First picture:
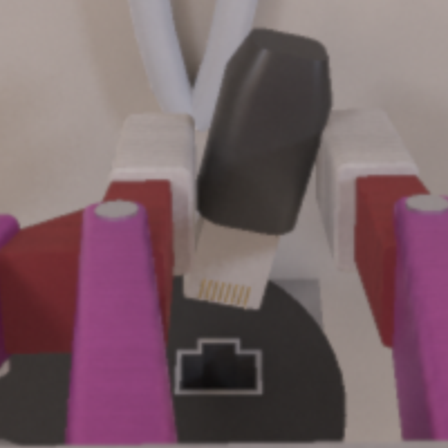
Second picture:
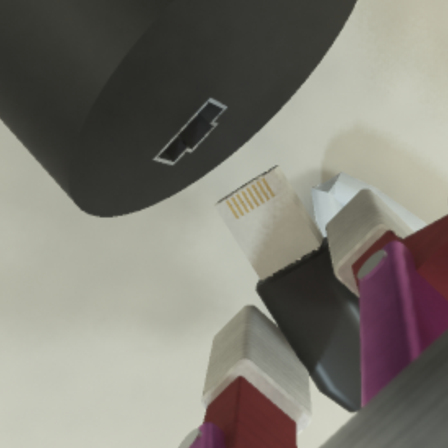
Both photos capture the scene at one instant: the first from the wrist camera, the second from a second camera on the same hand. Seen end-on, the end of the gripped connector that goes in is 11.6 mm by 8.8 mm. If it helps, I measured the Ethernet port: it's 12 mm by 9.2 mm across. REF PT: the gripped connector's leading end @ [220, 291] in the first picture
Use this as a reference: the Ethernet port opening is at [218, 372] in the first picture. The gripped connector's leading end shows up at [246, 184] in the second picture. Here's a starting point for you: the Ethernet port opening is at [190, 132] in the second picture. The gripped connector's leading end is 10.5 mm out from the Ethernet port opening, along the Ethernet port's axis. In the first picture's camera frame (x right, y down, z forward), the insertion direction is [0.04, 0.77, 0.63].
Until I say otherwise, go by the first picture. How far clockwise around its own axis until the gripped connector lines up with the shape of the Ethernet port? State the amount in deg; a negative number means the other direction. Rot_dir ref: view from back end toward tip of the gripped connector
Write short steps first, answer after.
Across its tip, its midline runs from [183, 285] to [256, 298]
Matched to the Ethernet port, that would run from [183, 284] to [256, 298]
So it's rolled about 1° anticlockwise
=> 1

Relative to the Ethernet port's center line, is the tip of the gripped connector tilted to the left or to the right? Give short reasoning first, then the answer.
Tip at [220, 291]
30 mm back along its center line: [268, 120]
If it were straight, that would be at [216, 145]
The difference has a component of 54.0 px to the right
At about 7.17 px/mm, that's 54.0 / 7.17 = 7.5 mm
Its back end leans asin(7.5 / 30) = 14° that way, so its tip points to the left
=> left

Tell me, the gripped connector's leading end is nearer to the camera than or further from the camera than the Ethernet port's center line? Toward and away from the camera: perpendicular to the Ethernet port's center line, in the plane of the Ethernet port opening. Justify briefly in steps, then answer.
The first picture: tip at [220, 291], Ethernet port at [218, 372]
The second picture: tip at [246, 184], Ethernet port at [190, 132]
Let g be the gap along the axis, d the offset away from the first picture's camera, and s the offset to the right in the first picture
s ≈ 0.6 mm
In the first picture it looks 12.1 mm out along the axis: 0.6 g + 0.8 d = 12.1
In the second picture it looks 12.4 mm out along the axis: 0.94 g + 0.34 d + 0.07 s = 12.4
Solving: g = 10.5 mm, d = 7.2 mm
=> further

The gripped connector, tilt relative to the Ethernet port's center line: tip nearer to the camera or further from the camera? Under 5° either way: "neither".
nearer

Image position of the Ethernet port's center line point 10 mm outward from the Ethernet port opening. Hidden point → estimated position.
[217, 331]

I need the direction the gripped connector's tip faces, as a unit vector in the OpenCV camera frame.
[-0.22, 0.89, 0.41]

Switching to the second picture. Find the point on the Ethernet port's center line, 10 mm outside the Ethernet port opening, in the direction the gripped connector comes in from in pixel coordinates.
[232, 176]

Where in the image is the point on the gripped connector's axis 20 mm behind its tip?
[309, 285]

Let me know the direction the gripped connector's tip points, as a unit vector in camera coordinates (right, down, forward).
[-0.53, -0.84, -0.11]

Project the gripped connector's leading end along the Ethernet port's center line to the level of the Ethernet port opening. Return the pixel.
[204, 140]

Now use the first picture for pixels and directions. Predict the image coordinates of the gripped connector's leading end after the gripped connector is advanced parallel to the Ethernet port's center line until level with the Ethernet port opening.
[221, 335]
